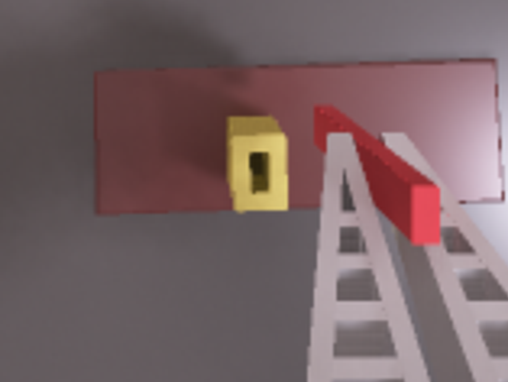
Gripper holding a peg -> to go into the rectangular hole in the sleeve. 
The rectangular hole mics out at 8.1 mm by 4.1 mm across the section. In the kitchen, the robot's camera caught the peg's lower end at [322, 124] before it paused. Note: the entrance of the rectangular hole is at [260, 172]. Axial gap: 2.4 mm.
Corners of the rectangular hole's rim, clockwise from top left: [249, 152], [269, 152], [270, 192], [250, 193]
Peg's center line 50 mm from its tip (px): [407, 199]
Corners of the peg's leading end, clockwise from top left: [313, 104], [331, 104], [332, 143], [313, 143]
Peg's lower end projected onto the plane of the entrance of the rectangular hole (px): [320, 122]
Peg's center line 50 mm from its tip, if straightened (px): [377, 181]
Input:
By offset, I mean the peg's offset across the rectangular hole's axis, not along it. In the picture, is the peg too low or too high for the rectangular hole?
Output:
It's too high in the picture.
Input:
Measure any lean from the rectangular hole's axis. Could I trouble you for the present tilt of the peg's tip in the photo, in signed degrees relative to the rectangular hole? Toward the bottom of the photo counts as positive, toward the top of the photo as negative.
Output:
-3°
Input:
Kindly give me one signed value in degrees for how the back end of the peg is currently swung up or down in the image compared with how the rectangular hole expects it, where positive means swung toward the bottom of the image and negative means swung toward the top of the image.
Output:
+3°
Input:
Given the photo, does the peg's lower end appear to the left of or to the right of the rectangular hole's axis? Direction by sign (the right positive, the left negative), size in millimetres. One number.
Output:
12.5
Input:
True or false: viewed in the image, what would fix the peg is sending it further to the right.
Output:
False
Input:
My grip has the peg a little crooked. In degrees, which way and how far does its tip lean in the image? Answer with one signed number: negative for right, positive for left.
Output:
5°
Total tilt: 6°
